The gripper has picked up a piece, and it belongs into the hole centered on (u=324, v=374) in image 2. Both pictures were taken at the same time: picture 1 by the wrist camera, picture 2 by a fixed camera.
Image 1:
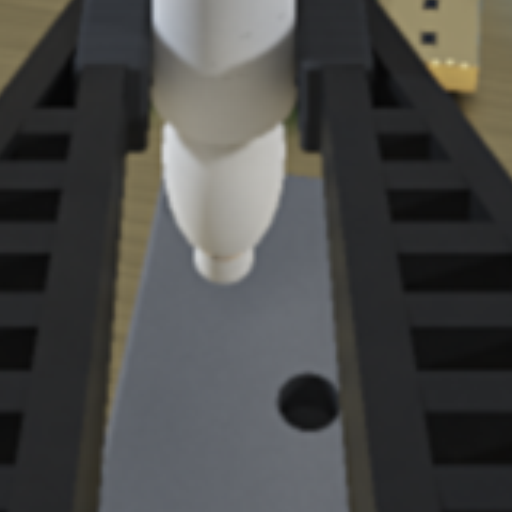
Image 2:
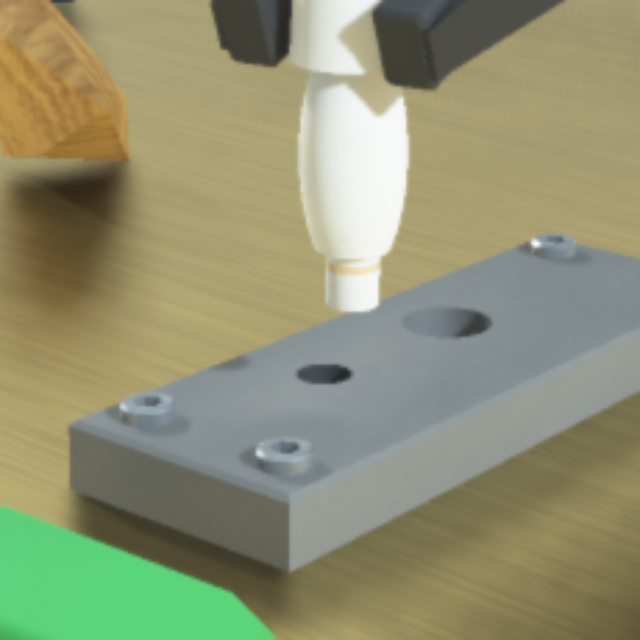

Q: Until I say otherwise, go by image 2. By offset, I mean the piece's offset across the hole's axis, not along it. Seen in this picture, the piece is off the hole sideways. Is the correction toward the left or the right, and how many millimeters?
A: Toward the left, 2.8 mm
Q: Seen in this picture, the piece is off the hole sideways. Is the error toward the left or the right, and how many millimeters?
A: Toward the right, 2.8 mm
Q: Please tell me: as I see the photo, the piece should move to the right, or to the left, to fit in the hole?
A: To the left
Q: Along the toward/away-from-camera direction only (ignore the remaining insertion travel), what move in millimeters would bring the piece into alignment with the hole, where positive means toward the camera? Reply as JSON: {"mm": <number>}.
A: {"mm": -10.5}
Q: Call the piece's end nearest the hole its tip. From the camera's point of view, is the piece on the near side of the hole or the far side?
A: The near side.
